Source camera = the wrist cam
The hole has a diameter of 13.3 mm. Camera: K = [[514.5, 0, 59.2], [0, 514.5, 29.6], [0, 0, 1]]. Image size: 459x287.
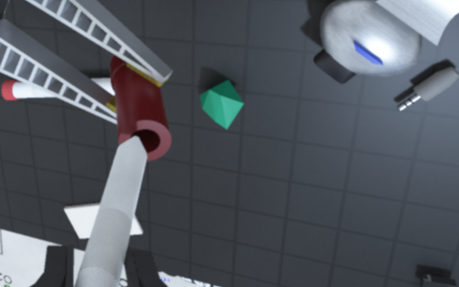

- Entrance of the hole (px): (144, 141)
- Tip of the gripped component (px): (135, 139)
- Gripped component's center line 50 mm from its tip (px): (113, 222)
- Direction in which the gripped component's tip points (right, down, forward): [0.28, -0.37, 0.88]
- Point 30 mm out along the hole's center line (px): (152, 193)
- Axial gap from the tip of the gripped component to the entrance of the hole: 3 mm
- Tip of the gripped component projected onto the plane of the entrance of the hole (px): (135, 135)
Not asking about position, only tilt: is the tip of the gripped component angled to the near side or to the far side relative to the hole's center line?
Far side
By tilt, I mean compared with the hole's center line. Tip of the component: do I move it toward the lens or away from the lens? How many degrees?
Toward the lens, 7.1°
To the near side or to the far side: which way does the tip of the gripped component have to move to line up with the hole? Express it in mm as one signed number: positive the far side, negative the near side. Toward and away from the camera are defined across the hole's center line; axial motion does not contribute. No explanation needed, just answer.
4
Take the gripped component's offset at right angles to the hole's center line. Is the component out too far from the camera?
No
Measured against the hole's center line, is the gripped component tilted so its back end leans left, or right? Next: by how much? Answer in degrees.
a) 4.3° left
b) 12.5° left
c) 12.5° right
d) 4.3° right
b
